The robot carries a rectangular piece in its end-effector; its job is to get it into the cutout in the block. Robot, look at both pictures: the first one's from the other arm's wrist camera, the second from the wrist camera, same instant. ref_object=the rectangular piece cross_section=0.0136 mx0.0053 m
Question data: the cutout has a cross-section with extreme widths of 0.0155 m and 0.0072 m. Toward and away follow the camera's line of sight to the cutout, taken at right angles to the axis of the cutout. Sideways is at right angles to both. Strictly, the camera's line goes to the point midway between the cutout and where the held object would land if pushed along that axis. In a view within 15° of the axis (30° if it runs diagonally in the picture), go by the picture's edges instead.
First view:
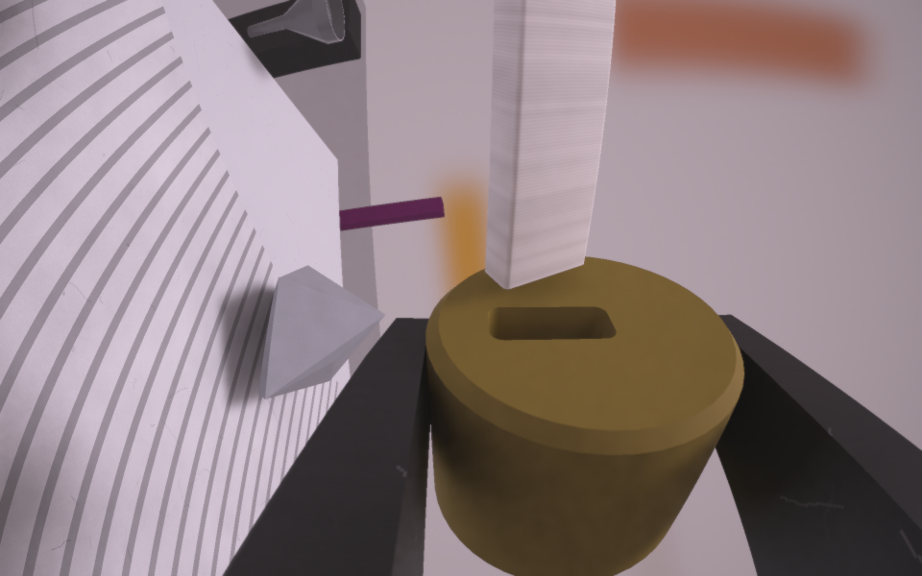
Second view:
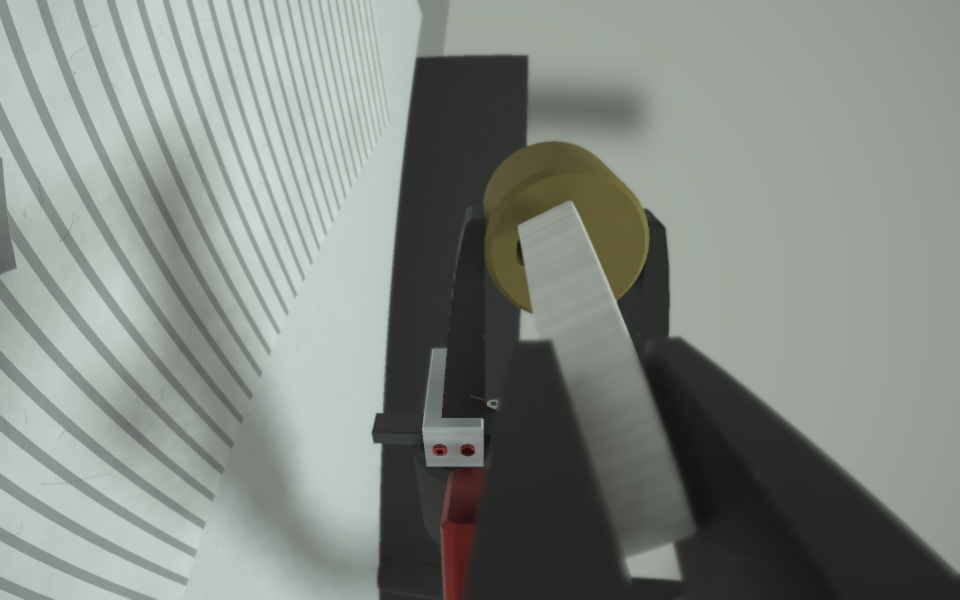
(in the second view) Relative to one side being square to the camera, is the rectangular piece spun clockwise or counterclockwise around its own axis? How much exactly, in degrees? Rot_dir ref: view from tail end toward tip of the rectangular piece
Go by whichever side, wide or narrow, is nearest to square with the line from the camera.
10 degrees counterclockwise
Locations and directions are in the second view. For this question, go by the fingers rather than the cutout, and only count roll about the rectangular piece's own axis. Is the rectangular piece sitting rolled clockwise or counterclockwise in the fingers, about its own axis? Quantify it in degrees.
29 degrees counterclockwise
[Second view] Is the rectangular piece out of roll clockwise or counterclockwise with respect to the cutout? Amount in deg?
29 degrees counterclockwise
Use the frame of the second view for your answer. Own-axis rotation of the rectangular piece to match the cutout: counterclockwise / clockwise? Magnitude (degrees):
29 degrees clockwise
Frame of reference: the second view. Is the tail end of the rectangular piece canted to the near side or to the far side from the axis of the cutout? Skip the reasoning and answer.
far side
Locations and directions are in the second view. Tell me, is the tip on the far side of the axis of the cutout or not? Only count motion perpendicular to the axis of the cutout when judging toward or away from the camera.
no
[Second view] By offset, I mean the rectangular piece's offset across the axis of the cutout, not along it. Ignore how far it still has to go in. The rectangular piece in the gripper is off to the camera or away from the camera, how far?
To the camera, 8.6 mm.
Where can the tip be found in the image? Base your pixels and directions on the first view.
(536, 266)
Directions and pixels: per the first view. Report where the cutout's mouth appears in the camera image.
(551, 322)
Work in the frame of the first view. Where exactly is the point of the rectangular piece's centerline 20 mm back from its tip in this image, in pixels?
(550, 120)
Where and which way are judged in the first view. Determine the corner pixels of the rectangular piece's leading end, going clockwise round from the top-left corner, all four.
(483, 270), (561, 246), (585, 263), (505, 290)
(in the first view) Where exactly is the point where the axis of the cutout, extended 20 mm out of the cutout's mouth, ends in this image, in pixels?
(567, 159)
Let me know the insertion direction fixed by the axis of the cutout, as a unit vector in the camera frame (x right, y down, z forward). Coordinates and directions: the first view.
[0.00, 0.87, 0.48]
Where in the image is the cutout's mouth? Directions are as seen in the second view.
(548, 252)
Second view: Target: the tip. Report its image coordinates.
(548, 222)
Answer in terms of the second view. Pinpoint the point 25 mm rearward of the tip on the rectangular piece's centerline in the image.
(567, 283)
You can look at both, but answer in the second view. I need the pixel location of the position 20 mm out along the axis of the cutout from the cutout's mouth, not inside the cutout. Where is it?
(561, 292)
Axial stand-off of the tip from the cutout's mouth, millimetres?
3.2 mm
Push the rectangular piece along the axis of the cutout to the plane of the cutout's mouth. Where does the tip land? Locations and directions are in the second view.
(546, 217)
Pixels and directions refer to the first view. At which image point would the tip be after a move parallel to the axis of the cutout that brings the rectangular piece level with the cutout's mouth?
(534, 287)
